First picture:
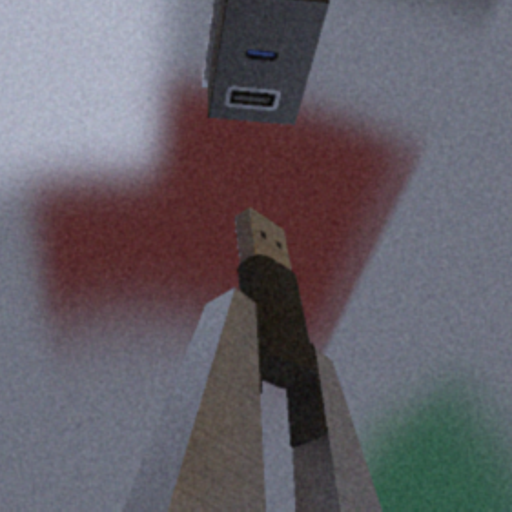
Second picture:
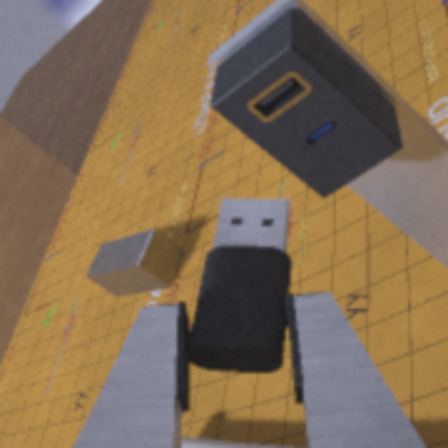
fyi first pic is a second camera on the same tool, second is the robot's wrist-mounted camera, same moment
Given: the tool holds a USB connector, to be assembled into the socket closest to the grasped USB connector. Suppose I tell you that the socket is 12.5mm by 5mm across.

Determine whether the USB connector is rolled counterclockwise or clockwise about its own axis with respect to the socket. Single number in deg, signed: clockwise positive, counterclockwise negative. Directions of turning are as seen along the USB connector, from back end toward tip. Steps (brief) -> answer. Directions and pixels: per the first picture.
Across its tip, its midline runs from (251, 227) to (267, 217)
Matched to the socket, that would run from (257, 229) to (261, 216)
So it's rolled about 40° clockwise
=> 40
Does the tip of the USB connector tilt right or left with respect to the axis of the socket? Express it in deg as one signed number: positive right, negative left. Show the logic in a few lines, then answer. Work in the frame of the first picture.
Tip at (259, 222)
30 mm back along its center line: (281, 362)
If it were straight, that would be at (272, 362)
The difference has a component of 9.4 px right
At about 5.71 px/mm, that's 9.4 / 5.71 = 1.6 mm
Its back end leans asin(1.6 / 30) = 3° that way, so its tip points left
=> -3
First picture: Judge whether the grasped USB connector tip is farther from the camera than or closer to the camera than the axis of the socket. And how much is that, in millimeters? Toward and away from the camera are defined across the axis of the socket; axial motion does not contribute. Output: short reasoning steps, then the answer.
The first picture: tip at (259, 222), socket at (252, 98)
The second picture: tip at (256, 206), socket at (279, 97)
Let g be the gap along the axis, d the offset away from the first picture's camera, and s the offset to the right in the first picture
s ≈ -1.2 mm
In the first picture it looks 27.6 mm out along the axis: 0.63 g + 0.78 d + 0.01 s = 27.6
In the second picture it looks 19.8 mm out along the axis: 0.6 g - 0.43 d + 0.68 s = 19.8
Solving: g = 37.8 mm, d = 4.8 mm
=> Farther, 4.8 mm
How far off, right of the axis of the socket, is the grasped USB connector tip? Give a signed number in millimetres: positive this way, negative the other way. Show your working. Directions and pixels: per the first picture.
Tip at (259, 222), socket at (252, 98)
Gap along the axis ≈ 38.0 mm
Pushed straight in, it lands at (249, 112)
Its miss has a component of 4.5 px left
Scale that way ≈ 3.61 px/mm
Offset = 4.5 / 3.61 = 1.2 mm
=> -1.2
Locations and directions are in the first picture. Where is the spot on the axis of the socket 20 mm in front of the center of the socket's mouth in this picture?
(257, 149)
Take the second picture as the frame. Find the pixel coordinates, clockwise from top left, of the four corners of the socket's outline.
(251, 105), (292, 75), (307, 89), (266, 118)
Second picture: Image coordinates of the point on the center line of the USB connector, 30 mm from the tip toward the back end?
(235, 350)
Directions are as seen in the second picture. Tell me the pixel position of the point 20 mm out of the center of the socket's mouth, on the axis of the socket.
(277, 156)
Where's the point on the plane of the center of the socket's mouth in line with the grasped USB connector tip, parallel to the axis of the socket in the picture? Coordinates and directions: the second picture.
(264, 84)
